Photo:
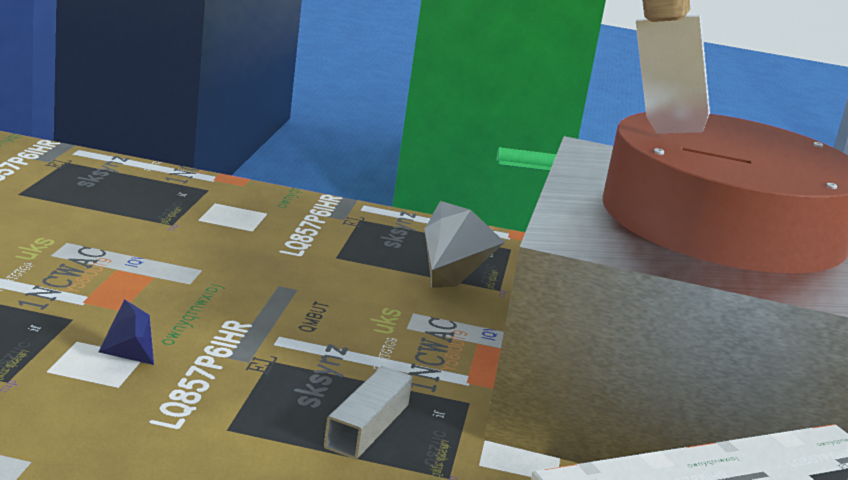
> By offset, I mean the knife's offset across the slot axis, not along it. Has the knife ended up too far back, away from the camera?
Yes
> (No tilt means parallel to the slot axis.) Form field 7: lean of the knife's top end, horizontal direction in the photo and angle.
Left, 17.4°
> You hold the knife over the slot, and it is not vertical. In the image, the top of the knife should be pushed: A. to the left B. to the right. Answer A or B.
B
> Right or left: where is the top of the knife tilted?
left
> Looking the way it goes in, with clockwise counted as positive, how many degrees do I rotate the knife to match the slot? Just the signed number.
-11.0
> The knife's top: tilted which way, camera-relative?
Toward the camera.
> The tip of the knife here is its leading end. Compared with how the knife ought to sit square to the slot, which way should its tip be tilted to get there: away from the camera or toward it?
Toward it
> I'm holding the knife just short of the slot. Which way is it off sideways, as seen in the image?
Left.
